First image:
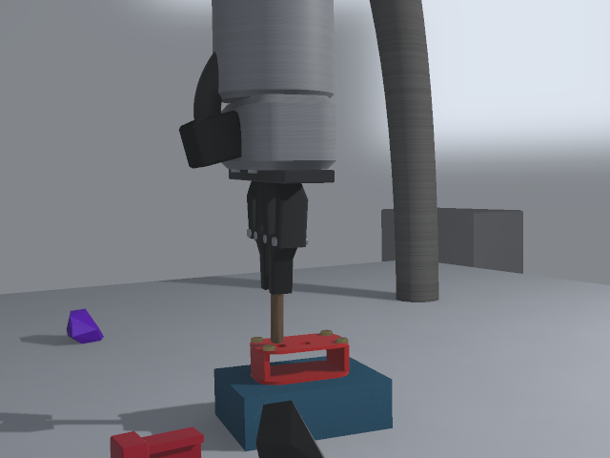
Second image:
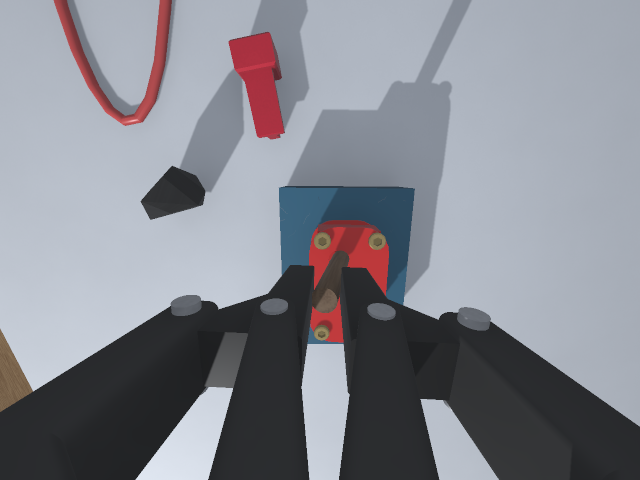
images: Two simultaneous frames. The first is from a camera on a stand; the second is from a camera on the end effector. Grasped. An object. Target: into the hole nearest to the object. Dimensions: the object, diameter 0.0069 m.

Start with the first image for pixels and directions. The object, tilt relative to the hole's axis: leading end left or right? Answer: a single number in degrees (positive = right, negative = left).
-1

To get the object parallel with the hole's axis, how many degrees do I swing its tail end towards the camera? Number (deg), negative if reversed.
-11

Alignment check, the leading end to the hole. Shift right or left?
Right
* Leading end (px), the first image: (277, 341)
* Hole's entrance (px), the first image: (279, 345)
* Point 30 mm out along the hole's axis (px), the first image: (278, 291)
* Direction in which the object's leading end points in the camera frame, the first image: [-0.01, 0.97, 0.25]
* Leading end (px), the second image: (340, 258)
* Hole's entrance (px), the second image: (337, 259)
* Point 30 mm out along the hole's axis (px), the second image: (343, 291)
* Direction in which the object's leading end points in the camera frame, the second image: [0.19, -0.20, 0.96]
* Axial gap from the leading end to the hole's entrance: 2.5 mm
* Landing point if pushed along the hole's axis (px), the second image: (340, 256)
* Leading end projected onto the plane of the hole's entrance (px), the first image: (277, 345)

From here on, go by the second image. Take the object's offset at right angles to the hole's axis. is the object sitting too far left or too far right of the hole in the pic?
too far right

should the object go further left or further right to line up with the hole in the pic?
further left
